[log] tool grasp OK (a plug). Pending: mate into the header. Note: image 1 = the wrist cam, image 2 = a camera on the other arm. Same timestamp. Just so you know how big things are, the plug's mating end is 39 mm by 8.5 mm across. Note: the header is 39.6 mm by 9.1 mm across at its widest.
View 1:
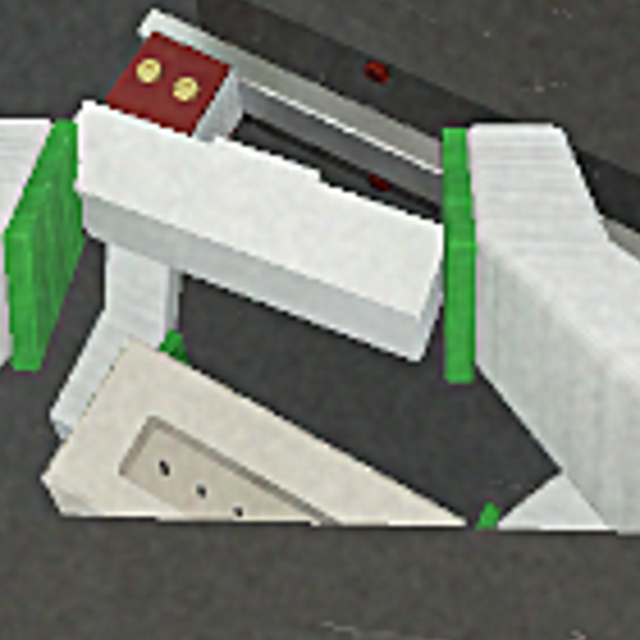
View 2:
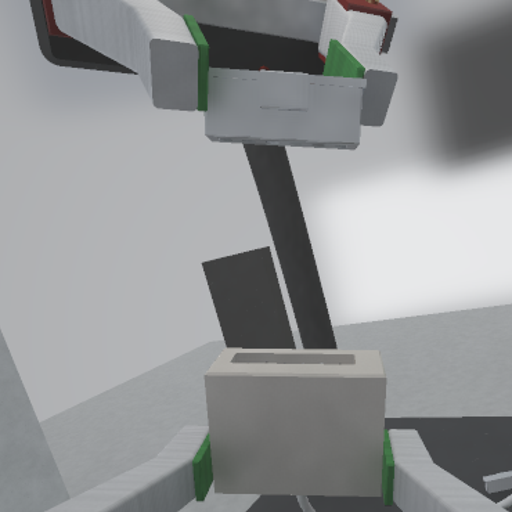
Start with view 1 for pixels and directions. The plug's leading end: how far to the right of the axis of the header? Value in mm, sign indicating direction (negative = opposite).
+6
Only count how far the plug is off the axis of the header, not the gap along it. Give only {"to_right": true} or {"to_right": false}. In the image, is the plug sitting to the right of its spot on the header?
{"to_right": true}
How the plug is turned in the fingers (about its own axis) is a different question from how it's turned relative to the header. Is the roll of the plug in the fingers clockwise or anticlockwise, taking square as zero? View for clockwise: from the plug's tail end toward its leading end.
clockwise
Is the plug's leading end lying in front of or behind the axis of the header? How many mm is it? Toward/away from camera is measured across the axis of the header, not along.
behind, 6 mm
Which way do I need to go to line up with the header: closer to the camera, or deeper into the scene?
Closer to the camera.
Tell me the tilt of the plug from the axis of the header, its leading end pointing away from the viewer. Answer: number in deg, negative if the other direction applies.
+3
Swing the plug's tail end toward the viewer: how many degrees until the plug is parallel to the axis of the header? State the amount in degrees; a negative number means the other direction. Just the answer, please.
-3
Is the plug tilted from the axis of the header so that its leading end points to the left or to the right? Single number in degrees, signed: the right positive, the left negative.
+5
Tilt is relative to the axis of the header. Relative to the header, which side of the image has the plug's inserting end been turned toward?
Right
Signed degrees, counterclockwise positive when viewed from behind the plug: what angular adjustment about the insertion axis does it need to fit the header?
-6
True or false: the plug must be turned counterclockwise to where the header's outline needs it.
False
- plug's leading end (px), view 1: (262, 259)
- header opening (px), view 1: (254, 513)
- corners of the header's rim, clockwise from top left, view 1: (150, 412), (400, 556), (369, 625), (114, 472)
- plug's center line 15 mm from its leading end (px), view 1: (242, 203)
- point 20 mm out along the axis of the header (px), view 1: (245, 464)
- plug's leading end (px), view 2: (283, 143)
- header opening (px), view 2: (293, 358)
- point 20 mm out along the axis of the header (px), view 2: (292, 298)
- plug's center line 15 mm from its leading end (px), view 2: (284, 79)
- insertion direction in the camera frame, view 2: [-0.01, 0.95, 0.31]
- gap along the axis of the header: 63 mm
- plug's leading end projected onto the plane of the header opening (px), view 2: (289, 368)
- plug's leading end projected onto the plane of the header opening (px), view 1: (288, 458)
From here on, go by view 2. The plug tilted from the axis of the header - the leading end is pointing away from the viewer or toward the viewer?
toward
